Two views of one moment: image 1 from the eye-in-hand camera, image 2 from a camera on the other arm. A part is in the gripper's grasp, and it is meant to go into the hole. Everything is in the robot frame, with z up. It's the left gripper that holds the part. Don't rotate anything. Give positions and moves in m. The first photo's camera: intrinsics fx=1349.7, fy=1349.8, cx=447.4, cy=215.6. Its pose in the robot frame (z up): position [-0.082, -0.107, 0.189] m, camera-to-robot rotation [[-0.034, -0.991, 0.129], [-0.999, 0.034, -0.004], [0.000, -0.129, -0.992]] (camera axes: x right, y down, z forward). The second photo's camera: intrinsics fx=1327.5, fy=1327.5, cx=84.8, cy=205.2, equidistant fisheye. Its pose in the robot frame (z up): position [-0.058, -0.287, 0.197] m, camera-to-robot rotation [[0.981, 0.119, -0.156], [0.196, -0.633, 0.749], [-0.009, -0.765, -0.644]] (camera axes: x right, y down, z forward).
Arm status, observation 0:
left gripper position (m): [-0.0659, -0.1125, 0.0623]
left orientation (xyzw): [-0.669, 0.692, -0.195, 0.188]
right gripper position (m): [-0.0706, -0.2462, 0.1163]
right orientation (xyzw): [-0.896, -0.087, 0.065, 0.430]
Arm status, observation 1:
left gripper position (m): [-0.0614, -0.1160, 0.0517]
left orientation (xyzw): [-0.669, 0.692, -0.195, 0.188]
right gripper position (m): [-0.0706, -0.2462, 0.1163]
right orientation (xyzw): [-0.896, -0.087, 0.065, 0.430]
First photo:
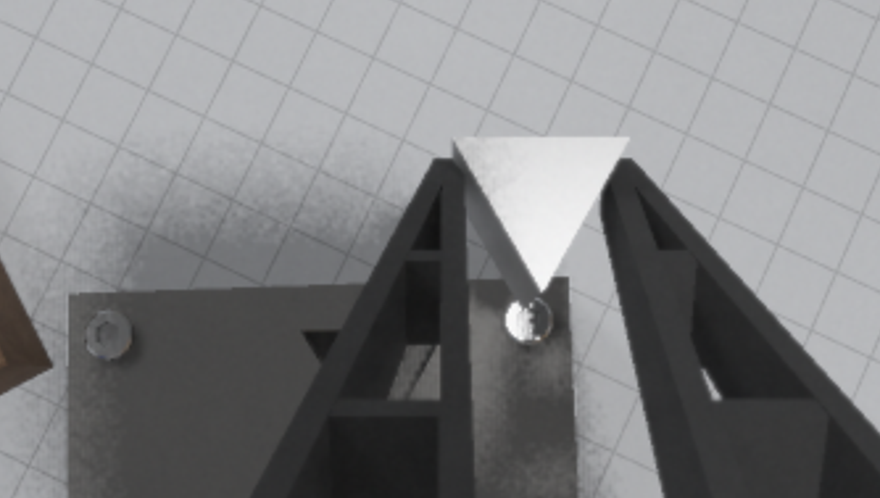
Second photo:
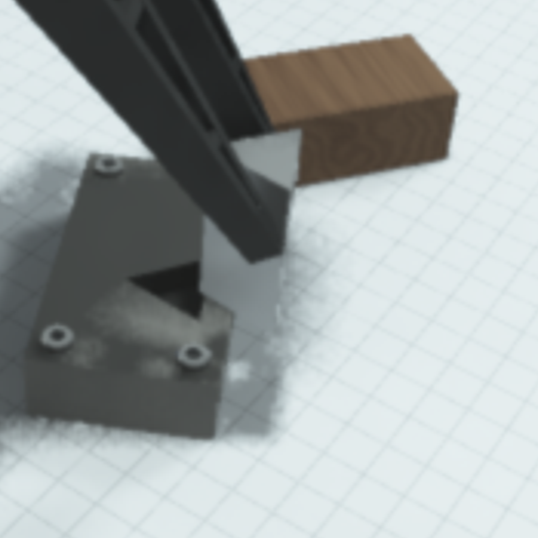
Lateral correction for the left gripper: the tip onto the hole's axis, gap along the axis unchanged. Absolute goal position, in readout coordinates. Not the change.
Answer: [-0.0768, -0.0975, 0.0517]

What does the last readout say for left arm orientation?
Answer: [-0.669, 0.692, -0.195, 0.188]
